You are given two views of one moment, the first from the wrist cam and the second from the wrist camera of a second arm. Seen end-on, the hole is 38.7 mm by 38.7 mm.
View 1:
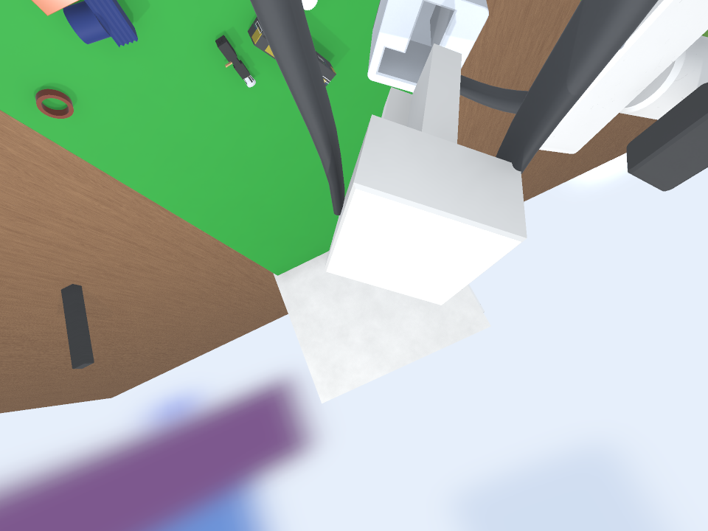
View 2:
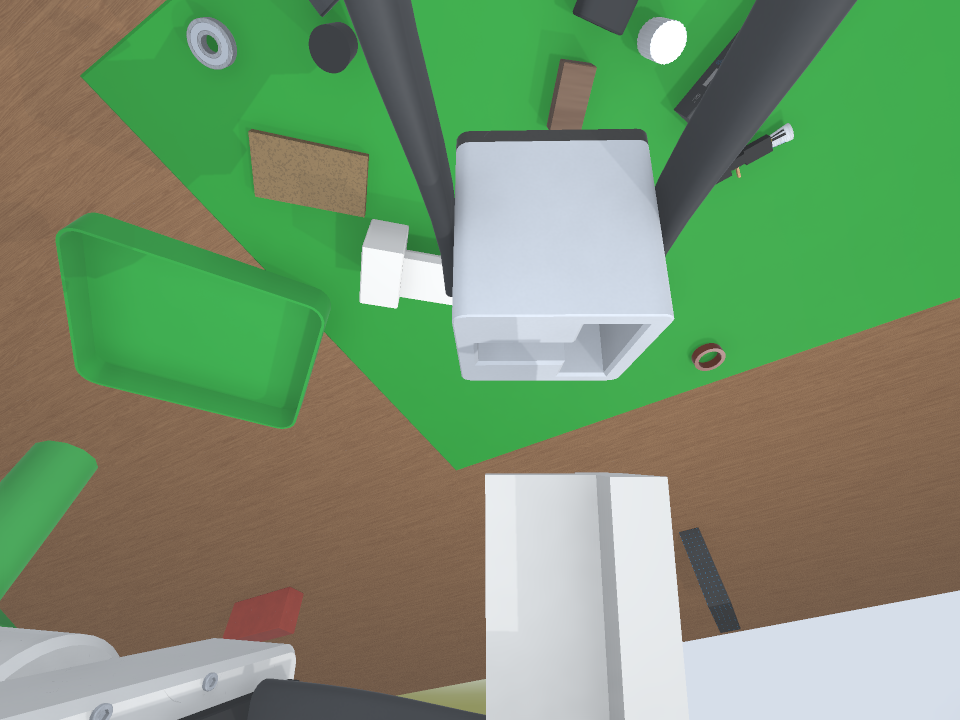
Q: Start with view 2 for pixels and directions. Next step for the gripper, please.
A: Tilt the held T-shaped piece's rear end 6 deg towards the camera, pivoting on its tip. Shift the held T-shaped piece 1.3 mm left and 3.6 mm away from the camera. Then slide it straight in.
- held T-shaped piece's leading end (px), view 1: [430, 86]
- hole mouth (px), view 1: [422, 48]
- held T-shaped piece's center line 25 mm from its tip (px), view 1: [426, 117]
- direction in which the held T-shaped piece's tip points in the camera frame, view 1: [0.20, -0.84, 0.50]
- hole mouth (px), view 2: [549, 354]
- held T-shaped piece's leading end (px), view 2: [561, 474]
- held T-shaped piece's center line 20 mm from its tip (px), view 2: [564, 564]
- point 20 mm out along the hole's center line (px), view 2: [553, 428]
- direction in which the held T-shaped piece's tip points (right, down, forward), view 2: [0.00, -0.98, 0.22]
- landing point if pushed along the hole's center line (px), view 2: [554, 349]
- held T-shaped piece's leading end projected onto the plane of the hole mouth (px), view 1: [428, 51]
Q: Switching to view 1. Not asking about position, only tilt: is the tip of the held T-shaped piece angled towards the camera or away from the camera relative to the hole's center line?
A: away
